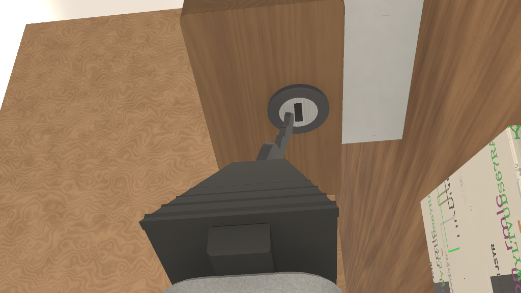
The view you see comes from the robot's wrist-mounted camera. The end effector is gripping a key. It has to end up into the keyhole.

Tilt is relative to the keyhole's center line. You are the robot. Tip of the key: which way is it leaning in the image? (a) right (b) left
a

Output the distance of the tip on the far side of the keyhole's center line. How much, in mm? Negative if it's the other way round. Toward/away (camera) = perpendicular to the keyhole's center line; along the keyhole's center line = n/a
-0.5

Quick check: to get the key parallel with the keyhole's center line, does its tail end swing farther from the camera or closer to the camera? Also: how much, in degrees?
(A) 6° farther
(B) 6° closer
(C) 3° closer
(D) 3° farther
A

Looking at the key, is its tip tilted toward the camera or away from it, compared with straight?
away

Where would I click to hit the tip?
(291, 116)

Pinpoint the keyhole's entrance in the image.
(298, 112)

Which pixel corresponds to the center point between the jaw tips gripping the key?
(263, 191)

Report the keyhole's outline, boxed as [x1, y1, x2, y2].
[293, 102, 302, 121]

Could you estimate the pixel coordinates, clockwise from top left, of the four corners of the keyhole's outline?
(293, 103), (301, 102), (302, 121), (295, 121)

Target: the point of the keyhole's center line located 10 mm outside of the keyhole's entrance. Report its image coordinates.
(300, 131)

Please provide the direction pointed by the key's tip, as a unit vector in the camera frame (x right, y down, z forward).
[0.27, -0.64, 0.72]

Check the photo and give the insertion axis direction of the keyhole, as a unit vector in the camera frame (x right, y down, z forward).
[-0.01, -0.72, 0.69]

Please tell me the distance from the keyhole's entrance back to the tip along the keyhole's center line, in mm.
2.5

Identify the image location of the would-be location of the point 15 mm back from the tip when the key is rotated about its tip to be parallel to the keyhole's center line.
(293, 146)

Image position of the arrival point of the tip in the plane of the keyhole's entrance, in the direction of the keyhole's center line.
(290, 112)

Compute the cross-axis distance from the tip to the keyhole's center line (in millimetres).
2.9
